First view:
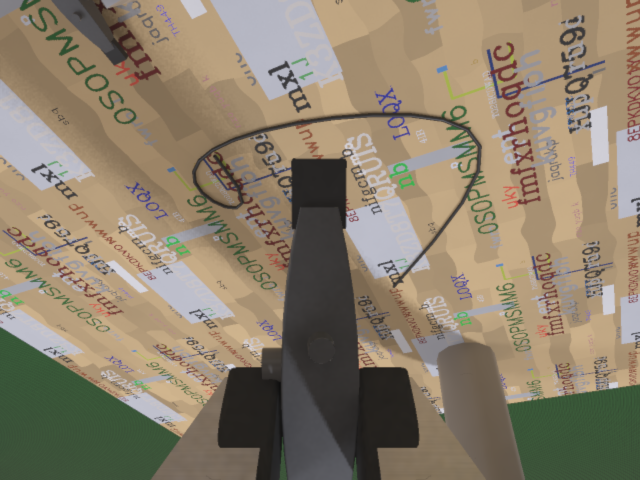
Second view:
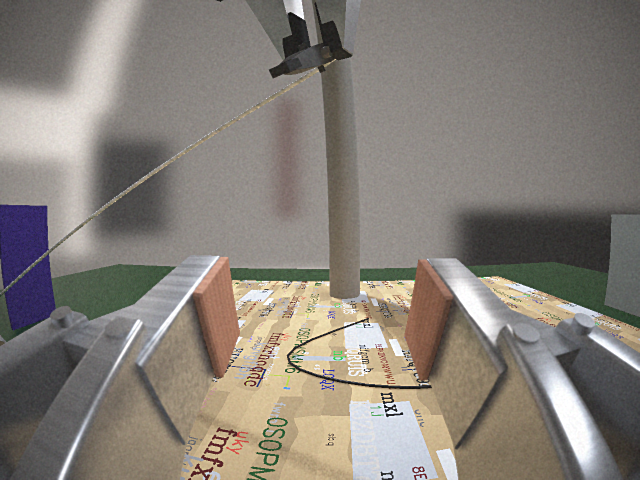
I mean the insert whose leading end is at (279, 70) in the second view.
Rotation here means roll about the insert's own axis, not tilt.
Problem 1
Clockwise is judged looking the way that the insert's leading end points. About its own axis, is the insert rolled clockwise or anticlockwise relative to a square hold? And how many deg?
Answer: Clockwise, 4°
